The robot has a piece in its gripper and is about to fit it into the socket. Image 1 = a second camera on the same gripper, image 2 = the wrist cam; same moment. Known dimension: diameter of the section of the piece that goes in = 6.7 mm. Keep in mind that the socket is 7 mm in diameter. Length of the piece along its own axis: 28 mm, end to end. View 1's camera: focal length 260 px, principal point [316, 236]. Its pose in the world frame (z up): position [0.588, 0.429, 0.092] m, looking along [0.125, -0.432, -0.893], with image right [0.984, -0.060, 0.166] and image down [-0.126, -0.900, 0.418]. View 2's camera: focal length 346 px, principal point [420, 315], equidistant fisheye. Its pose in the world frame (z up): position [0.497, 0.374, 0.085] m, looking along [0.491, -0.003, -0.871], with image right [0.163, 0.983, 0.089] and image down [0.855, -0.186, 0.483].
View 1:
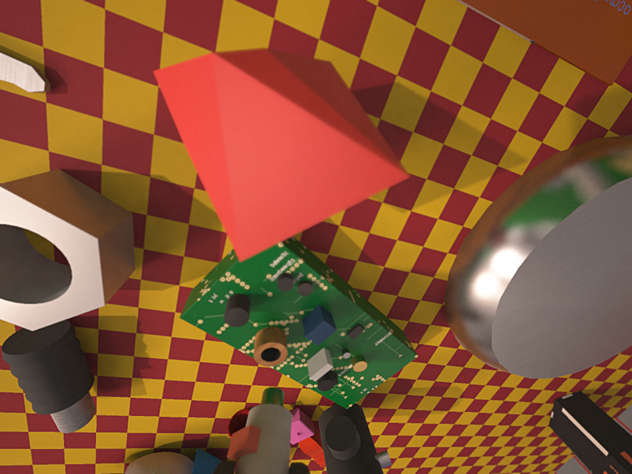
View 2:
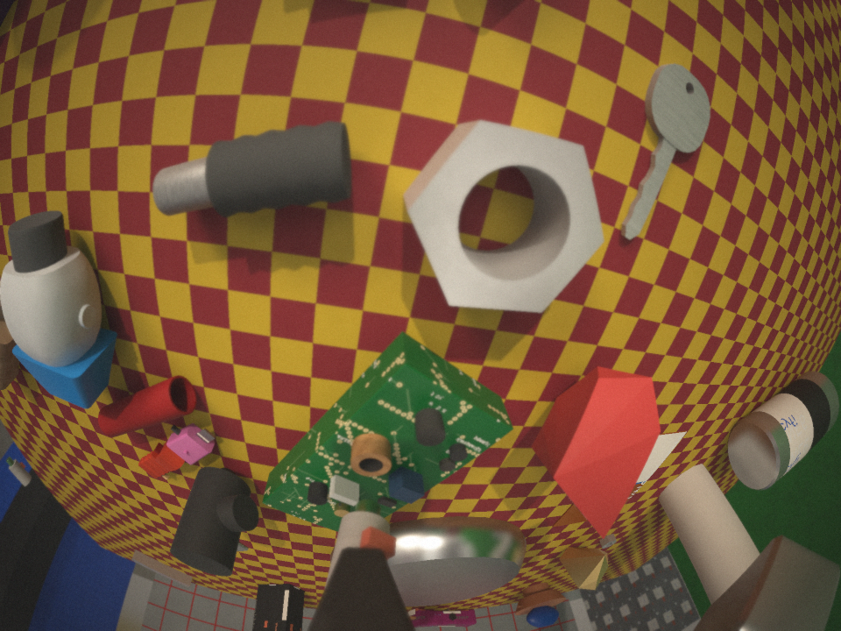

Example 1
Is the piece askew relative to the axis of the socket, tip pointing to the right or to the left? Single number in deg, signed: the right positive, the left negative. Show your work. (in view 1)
Tip at [273, 392]
10 mm back along its center line: [268, 429]
If it were straight, that would be at [274, 427]
The difference has a component of 6.1 px to the left
At about 3.71 px/mm, that's 6.1 / 3.71 = 1.6 mm
Its tail end leans asin(1.6 / 10) = 9° that way, so its tip points to the right
=> 9
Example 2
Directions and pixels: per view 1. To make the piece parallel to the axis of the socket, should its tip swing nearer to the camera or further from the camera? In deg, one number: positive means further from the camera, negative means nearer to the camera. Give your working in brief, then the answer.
If it were straight, the piece would be seen about 55° from end-on
It's seen about 61° from end-on
Its tail end leans 61 - 55 = 6° further from the camera, so its tip points nearer to the camera
=> 6
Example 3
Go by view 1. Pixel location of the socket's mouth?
[270, 354]
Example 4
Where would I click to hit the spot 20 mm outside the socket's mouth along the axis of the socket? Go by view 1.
[271, 412]
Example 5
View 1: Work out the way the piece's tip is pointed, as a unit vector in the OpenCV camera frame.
[0.00, -0.49, 0.87]
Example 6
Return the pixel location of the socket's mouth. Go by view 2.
[370, 465]
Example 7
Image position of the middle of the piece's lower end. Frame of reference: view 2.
[368, 506]
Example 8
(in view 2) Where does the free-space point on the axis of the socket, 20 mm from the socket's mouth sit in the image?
[370, 525]
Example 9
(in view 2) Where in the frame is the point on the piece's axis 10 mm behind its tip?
[363, 536]
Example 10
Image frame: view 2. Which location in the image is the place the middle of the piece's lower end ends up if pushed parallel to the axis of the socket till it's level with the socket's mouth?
[368, 466]
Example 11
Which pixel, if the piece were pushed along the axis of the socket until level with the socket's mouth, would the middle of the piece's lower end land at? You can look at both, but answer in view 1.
[272, 356]
